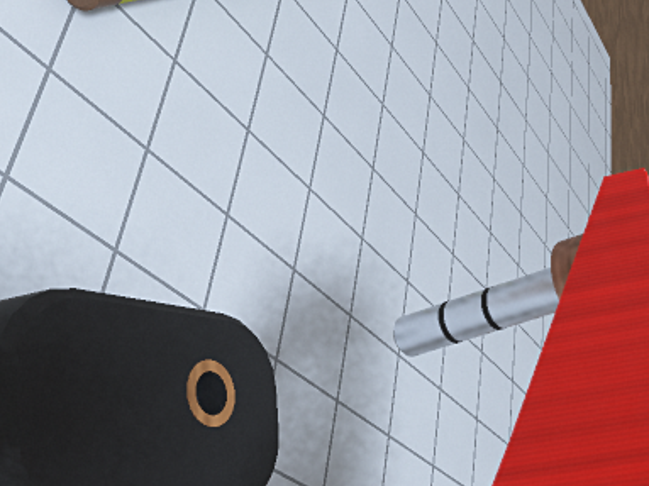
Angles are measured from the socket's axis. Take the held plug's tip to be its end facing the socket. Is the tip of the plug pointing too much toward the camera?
No

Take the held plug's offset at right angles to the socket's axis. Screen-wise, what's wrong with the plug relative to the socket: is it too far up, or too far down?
It's too far up on the screen.

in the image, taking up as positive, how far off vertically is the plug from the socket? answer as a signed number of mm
+3 mm

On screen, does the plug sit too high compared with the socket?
Yes

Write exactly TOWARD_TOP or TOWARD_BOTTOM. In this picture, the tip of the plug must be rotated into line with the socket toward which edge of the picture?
TOWARD_TOP

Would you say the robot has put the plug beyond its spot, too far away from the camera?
Yes

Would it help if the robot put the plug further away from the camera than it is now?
No
